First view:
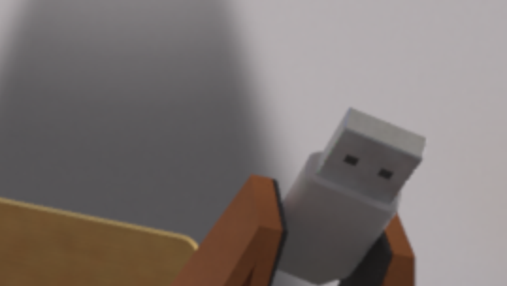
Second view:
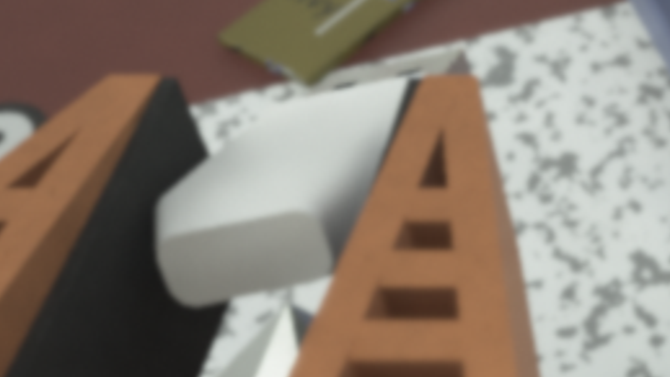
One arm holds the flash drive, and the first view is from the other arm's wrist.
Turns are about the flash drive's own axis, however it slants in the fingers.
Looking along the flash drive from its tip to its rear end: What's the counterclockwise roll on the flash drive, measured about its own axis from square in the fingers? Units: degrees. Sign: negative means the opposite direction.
-11
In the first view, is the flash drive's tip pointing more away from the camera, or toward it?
Toward
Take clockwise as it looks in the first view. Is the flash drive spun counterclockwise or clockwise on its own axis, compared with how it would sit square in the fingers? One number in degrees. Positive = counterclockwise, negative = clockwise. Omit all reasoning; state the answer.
-11
